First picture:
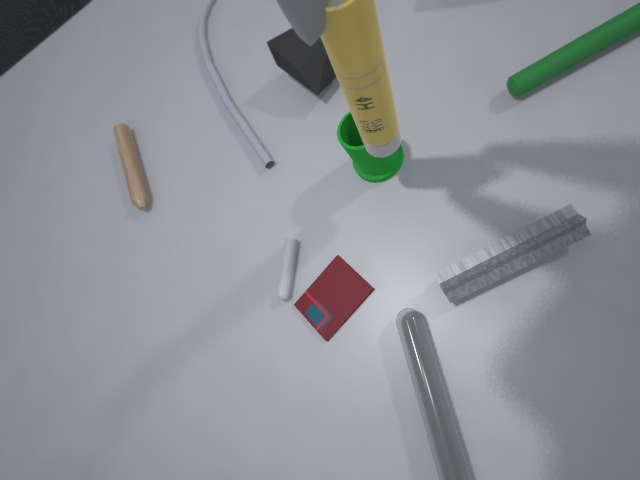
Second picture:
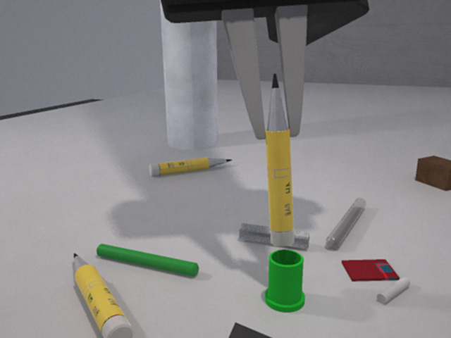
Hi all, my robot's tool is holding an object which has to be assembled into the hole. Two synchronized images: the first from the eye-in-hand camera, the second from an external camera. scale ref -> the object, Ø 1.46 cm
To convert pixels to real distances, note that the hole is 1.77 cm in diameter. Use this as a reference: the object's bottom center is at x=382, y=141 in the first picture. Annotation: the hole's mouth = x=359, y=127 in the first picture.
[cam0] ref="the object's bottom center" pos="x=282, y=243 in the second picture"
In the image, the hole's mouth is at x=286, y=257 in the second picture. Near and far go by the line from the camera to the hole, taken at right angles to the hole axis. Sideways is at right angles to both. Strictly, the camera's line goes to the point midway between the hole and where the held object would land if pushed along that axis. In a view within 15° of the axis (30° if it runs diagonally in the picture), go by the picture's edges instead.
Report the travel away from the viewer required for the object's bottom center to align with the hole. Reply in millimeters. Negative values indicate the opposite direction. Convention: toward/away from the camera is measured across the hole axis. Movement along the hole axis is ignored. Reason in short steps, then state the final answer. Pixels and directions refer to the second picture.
The second picture: bottom at x=282, y=243, hole at x=286, y=257
The first picture: bottom at x=382, y=141, hole at x=359, y=127
Let g be the gap along the axis, d the offset away from the second picture's camera, and s the offset to the right in the second picture
s ≈ -2.4 mm
In the second picture it looks 8.6 mm out along the axis: 0.87 g + 0.49 d = 8.6
In the first picture it looks -9.6 mm out along the axis: 0.6 g - 0.79 d - 0.14 s = -9.6
Solving: g = 2.0 mm, d = 14.1 mm
Answer: -14.1

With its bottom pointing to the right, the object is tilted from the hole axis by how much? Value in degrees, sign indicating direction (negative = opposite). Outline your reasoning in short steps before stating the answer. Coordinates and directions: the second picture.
Bottom at x=282, y=243
50 mm back along its center line: x=279, y=165
If it were straight, that would be at x=285, y=167
The difference has a component of 6.2 px to the left
At about 1.69 px/mm, that's 6.2 / 1.69 = 3.7 mm
Its rear end leans asin(3.7 / 50) = 4° that way, so its bottom points to the right
Answer: 4

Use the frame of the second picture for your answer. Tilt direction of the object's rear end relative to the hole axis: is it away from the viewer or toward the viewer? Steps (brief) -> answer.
If it were straight, the object would be seen about 62° from end-on
It's seen about 68° from end-on
Its rear end leans 68 - 62 = 6° away from the viewer, so its bottom points toward the viewer
Answer: away

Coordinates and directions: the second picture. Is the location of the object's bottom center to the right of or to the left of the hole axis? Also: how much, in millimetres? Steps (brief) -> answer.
Bottom at x=282, y=243, hole at x=286, y=257
Gap along the axis ≈ 1.8 mm
Pushed straight in, it lands at x=282, y=245
Its miss has a component of 4.0 px to the left
Scale that way ≈ 1.65 px/mm
Offset = 4.0 / 1.65 = 2.4 mm
Answer: 2.4 mm left
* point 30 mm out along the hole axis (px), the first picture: x=332, y=81
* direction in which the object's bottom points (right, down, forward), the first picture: [0.30, 0.24, 0.92]
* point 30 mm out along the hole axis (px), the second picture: x=287, y=211
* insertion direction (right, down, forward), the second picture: [0.01, 0.95, 0.30]
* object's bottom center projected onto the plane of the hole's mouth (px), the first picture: x=384, y=143

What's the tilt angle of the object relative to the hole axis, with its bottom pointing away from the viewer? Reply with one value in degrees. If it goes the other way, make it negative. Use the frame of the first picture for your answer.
5
